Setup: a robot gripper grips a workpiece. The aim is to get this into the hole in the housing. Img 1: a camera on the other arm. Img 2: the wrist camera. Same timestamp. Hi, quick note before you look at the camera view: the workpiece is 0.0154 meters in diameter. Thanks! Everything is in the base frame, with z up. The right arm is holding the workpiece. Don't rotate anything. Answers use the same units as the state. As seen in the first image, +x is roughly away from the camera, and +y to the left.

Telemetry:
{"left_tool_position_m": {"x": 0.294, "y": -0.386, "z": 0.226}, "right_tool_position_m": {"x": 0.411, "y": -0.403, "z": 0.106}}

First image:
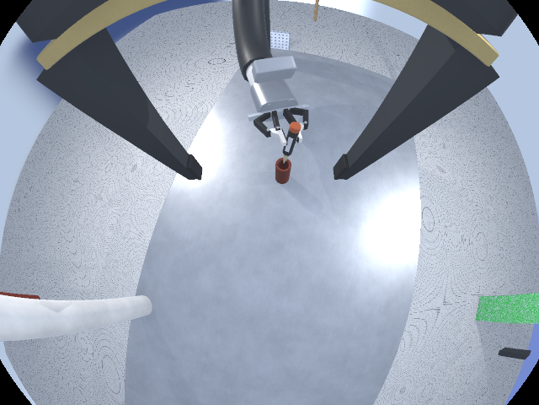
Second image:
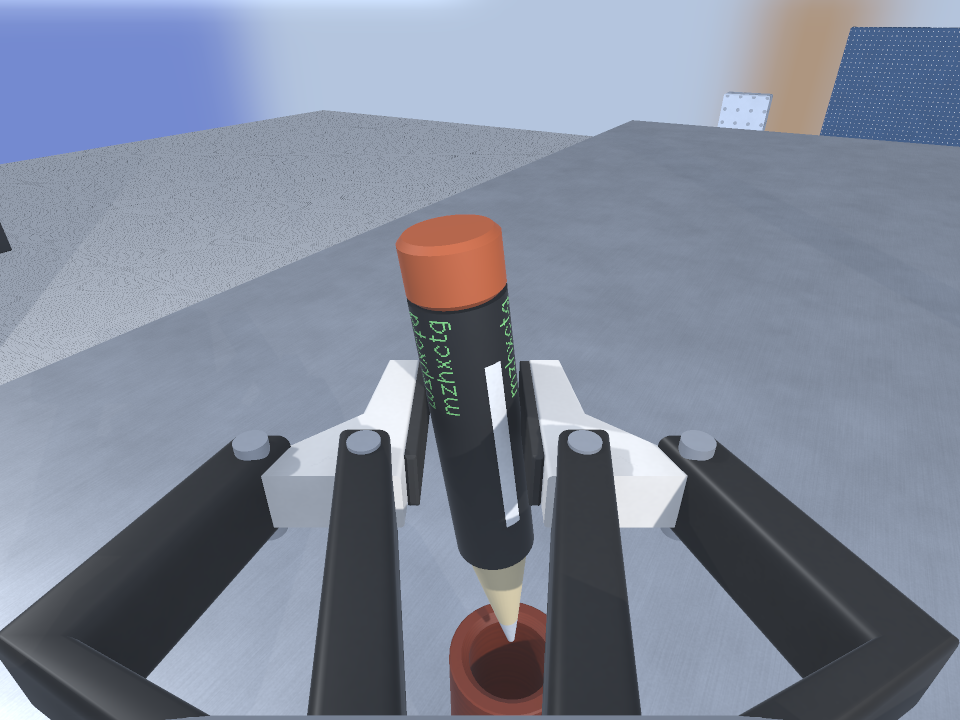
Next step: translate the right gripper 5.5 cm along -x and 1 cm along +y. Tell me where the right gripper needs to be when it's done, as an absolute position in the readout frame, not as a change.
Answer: {"x": 0.356, "y": -0.393, "z": 0.106}
